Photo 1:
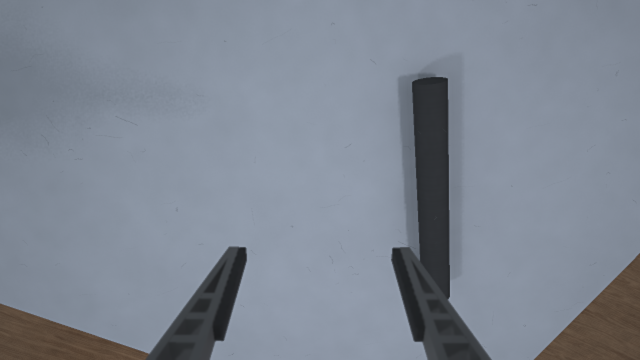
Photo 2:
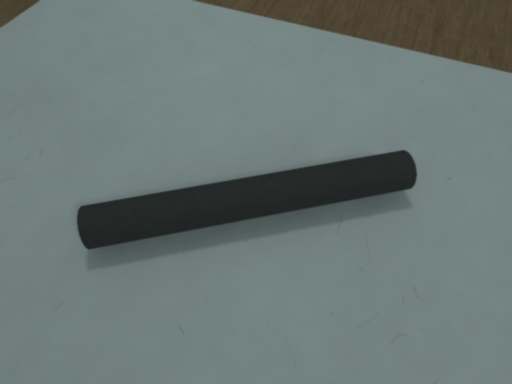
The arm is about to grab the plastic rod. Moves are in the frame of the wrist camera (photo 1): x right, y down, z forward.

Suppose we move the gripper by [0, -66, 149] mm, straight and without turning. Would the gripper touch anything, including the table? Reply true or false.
false

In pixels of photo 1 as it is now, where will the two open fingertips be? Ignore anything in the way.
[286, 120] and [353, 121]

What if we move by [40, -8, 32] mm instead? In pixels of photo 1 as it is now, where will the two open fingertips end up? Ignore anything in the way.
[358, 220] and [474, 220]

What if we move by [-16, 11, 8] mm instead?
[204, 279] and [340, 280]

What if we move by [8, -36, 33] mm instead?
[281, 152] and [397, 153]

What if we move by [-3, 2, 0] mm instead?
[238, 258] and [382, 258]

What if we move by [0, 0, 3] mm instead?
[248, 251] and [390, 252]

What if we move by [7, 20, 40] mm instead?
[280, 282] and [391, 282]

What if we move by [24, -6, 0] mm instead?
[318, 235] and [463, 236]
